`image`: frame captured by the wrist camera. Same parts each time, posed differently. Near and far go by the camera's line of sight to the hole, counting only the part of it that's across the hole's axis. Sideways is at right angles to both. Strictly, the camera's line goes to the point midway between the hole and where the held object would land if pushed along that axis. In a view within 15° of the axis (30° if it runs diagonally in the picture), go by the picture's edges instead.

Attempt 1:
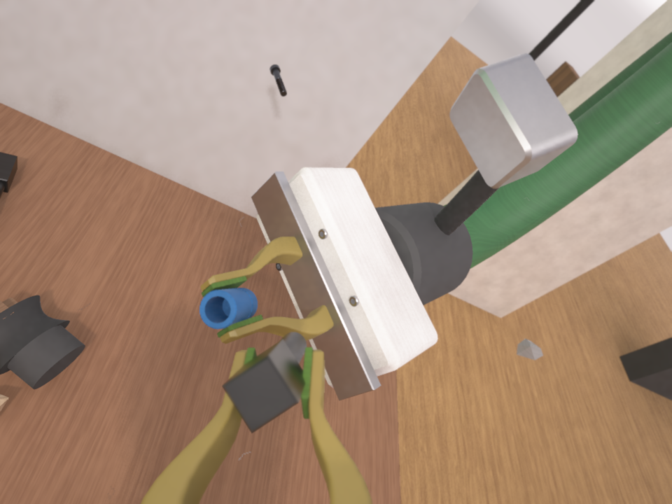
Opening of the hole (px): (217, 309)
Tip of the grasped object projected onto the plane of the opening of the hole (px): (293, 345)

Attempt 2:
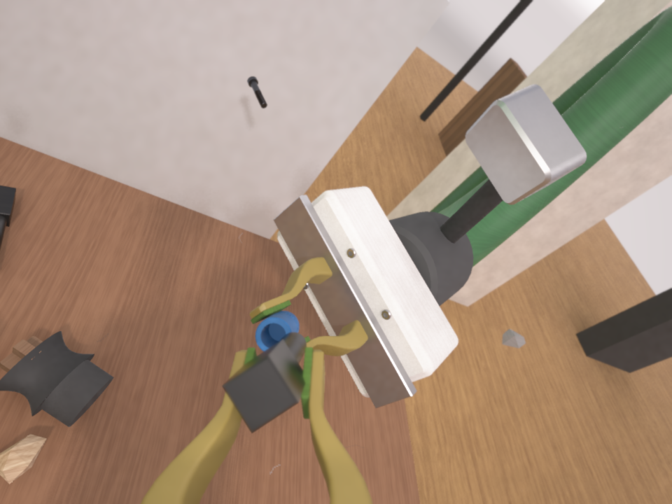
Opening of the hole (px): (273, 336)
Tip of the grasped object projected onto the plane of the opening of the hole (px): (297, 339)
